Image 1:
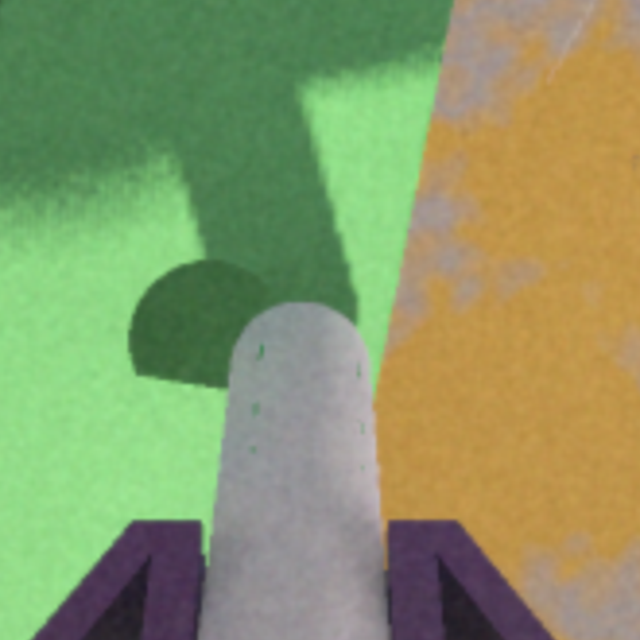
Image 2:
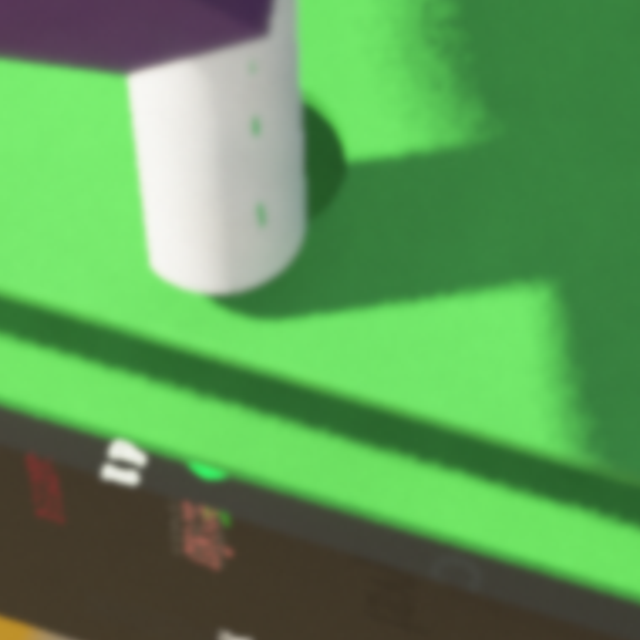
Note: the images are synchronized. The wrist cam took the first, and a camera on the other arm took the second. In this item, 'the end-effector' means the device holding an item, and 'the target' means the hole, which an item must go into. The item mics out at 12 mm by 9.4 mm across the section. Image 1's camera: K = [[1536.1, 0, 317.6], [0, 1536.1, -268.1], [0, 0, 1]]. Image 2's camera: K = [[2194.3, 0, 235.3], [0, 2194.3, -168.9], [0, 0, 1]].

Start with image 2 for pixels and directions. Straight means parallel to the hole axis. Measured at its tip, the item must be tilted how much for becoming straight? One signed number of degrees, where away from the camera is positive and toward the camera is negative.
+6°
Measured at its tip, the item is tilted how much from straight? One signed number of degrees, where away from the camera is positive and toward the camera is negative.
-6°
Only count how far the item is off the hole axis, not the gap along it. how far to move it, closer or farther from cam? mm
farther, 8 mm
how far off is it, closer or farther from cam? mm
closer, 8 mm
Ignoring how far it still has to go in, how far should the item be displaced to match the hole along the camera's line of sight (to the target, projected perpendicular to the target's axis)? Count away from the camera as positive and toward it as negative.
+8 mm
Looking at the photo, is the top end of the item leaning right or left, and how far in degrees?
Left, 2°
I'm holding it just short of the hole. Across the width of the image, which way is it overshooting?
To the left.
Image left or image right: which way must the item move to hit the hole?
Image right
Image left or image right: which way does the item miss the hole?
Image left
